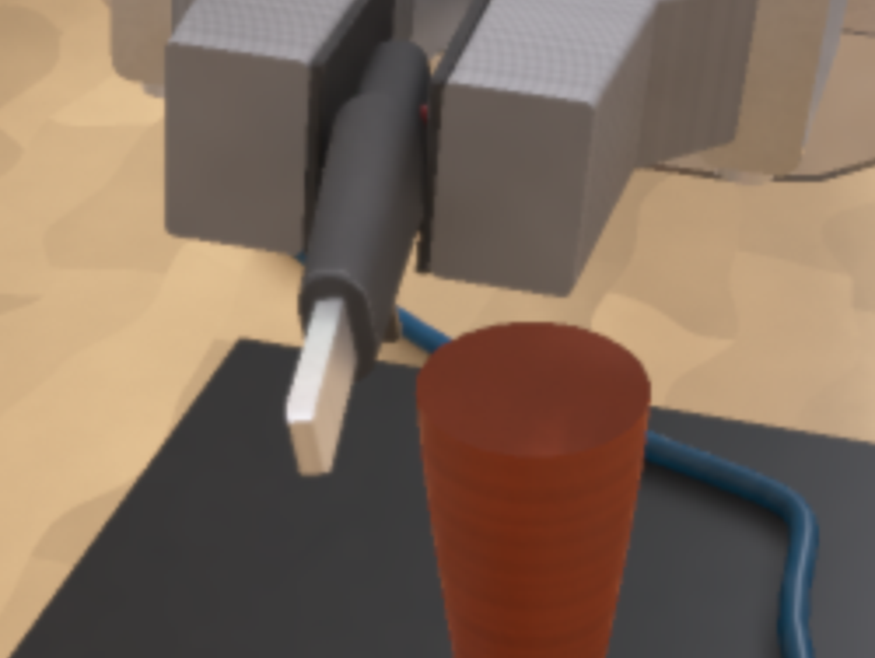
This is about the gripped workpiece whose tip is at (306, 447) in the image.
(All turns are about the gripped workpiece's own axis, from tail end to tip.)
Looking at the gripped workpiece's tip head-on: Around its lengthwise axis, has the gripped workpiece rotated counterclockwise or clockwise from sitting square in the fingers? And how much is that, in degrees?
13° counterclockwise
